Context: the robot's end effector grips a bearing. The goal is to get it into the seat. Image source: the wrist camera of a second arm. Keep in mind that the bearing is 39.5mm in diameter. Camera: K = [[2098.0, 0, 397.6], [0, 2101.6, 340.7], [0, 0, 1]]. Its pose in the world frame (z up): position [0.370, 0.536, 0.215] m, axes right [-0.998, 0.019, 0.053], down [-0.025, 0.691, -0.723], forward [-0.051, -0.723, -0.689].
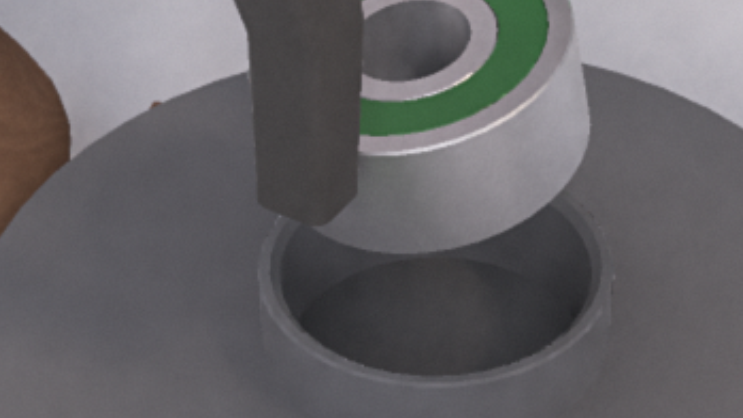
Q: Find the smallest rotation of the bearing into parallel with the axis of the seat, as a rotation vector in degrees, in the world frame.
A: [4, -10, -1]
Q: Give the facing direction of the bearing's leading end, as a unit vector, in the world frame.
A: [-0.24, -0.06, -0.97]
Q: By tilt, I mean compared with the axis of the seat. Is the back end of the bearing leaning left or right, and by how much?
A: Left, 10°
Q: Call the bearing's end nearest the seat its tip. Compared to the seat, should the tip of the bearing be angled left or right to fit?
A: Left.
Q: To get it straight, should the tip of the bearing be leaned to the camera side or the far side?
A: Lean it 5° to the camera side.
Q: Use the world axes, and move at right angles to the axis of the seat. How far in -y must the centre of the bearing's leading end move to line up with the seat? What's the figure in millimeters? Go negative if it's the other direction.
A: -6.1
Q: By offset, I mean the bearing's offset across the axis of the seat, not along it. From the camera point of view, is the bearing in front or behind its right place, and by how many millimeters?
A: Behind, 6.1 mm
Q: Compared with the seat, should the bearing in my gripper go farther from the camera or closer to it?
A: It should go closer to the camera.
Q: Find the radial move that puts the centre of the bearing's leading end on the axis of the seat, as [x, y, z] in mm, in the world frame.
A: [-0.1, 6.1, 0.1]
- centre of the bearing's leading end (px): [432, 139]
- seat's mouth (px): [435, 261]
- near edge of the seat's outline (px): [436, 369]
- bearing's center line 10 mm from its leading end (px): [418, 78]
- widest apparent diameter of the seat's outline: 312 px
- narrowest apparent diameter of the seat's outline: 202 px
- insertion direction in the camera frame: [0.02, 0.74, 0.68]
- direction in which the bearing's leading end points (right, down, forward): [0.18, 0.67, 0.72]
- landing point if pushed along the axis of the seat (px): [432, 231]
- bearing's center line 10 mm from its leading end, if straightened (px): [431, 73]
